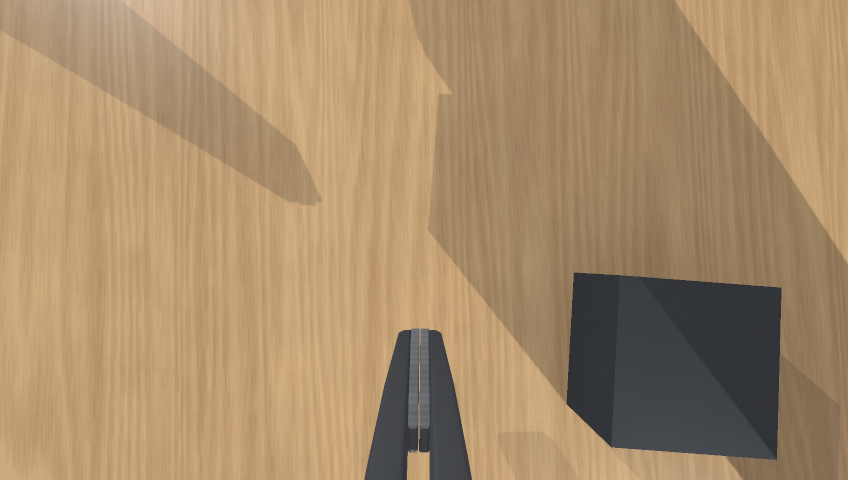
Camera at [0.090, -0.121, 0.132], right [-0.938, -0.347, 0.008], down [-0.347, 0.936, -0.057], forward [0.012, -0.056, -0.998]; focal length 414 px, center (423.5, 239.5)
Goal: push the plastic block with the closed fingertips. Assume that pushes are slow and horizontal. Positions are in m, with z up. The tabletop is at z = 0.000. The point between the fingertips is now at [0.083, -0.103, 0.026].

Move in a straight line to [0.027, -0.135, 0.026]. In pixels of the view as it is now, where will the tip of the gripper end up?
[667, 297]

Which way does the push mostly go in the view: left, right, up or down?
right

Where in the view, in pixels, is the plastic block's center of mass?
[660, 352]

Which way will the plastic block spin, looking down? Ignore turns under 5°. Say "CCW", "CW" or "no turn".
CW

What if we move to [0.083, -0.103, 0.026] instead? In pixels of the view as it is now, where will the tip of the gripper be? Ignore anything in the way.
[419, 341]
